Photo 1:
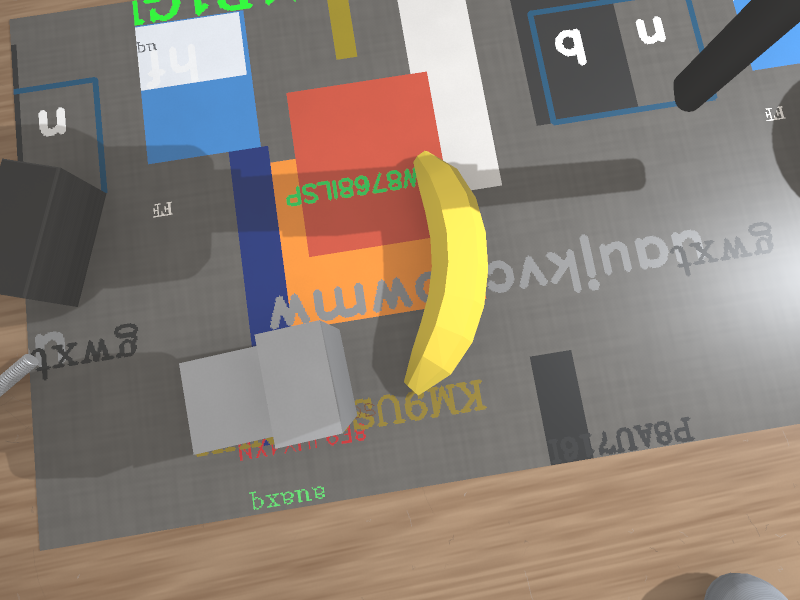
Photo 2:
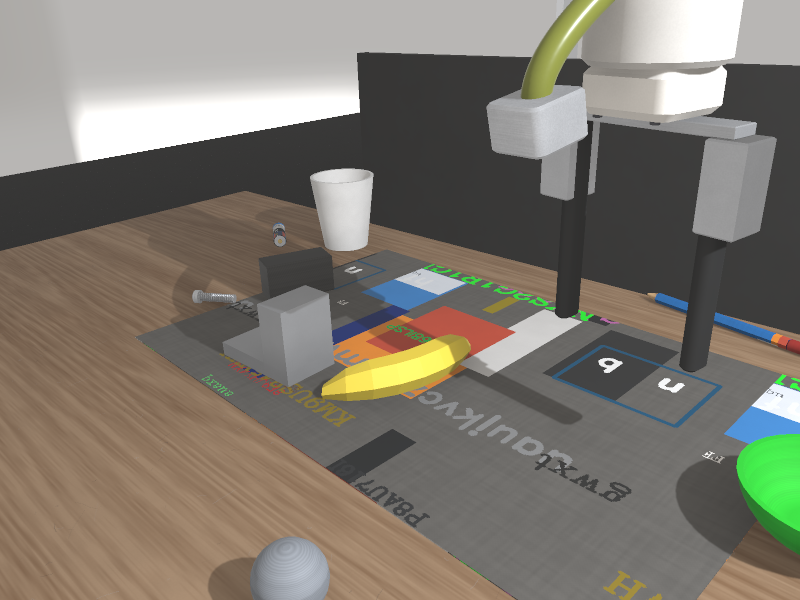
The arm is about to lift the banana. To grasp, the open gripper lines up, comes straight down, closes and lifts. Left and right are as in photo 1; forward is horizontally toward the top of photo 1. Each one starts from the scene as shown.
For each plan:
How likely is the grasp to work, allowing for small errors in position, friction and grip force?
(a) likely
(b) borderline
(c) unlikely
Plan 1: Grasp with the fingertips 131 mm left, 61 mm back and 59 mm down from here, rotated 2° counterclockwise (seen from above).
b
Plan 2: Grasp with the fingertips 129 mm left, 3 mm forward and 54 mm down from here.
c
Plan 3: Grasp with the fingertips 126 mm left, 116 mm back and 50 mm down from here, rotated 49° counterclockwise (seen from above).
c
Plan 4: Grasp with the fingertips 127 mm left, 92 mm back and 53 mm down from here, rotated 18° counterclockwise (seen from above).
c
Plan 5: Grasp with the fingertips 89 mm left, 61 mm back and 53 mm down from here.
c
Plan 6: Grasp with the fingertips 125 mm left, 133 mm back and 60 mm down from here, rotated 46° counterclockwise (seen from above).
c
